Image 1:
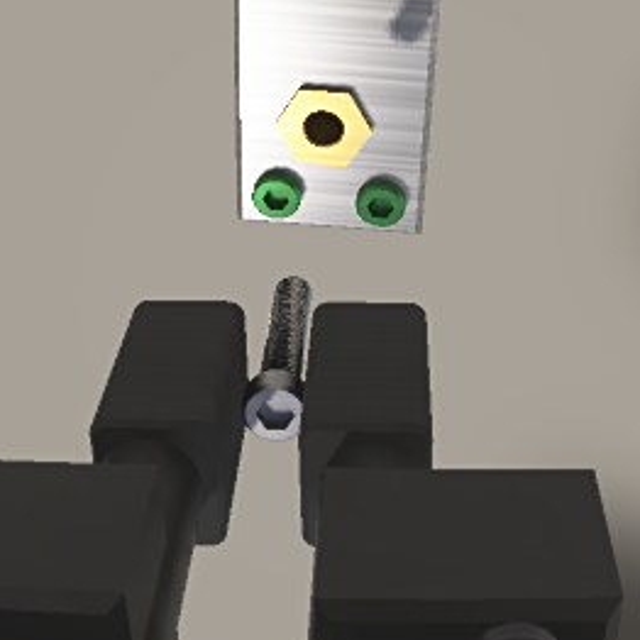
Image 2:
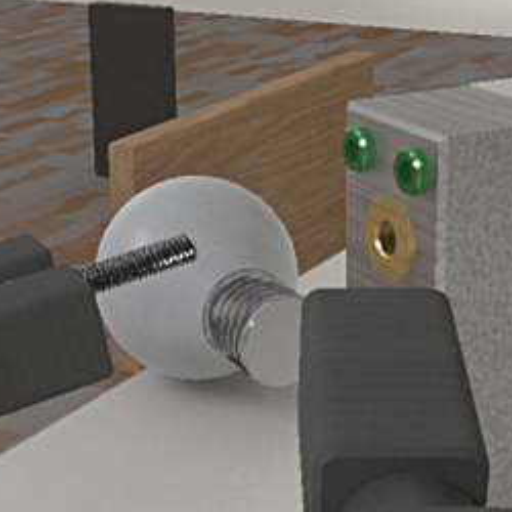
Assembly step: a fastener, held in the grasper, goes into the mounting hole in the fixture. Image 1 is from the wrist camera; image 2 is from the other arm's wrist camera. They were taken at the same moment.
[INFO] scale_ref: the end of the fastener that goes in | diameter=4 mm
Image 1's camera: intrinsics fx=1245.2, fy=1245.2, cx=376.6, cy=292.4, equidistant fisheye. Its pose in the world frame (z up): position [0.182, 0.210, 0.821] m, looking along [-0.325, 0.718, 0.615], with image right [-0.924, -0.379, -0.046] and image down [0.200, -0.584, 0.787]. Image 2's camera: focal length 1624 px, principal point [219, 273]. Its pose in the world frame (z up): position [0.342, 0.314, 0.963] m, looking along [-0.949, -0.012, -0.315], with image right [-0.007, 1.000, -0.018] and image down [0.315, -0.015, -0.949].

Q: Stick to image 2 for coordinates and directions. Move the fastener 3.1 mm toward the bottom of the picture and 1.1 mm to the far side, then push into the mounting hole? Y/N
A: No. Swing the fastener's rear end 8.9° toward the top of the picture and 6.5° to the near side, pivoting on its tip. Then make that move, and push it straight in.
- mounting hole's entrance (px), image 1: [323, 129]
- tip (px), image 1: [293, 291]
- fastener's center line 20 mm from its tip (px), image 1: [278, 391]
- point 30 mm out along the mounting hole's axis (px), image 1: [291, 275]
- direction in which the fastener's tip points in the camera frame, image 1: [0.01, -0.46, 0.89]
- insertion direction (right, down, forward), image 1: [0.07, -0.61, 0.79]
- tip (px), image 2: [191, 246]
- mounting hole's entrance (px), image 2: [385, 238]
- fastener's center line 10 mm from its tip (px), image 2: [118, 271]
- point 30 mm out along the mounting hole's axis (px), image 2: [181, 273]
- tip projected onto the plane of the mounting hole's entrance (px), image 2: [386, 214]
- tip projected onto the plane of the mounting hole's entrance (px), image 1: [322, 151]
